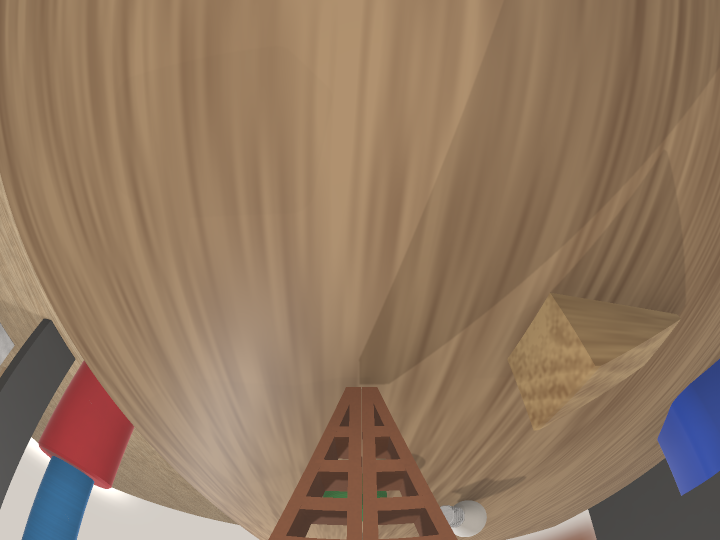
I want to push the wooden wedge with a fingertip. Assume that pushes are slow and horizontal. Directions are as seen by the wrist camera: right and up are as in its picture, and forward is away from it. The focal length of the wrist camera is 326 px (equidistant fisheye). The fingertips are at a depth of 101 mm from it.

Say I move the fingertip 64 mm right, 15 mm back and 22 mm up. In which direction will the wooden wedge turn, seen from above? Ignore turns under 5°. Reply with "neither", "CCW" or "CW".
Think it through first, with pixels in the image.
The push goes from (361, 398) to (567, 334).
In the image, it goes mostly right.
The center of mass is at (602, 353). Projected to the push's height, it's at (596, 344).
The push's line passes above the center of mass.
Pushing right, above the center of mass, turns it clockwise.
Answer: CW

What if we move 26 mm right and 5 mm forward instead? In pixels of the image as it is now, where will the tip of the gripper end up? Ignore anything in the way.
(436, 391)

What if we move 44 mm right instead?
(489, 391)

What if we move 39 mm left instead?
(245, 393)
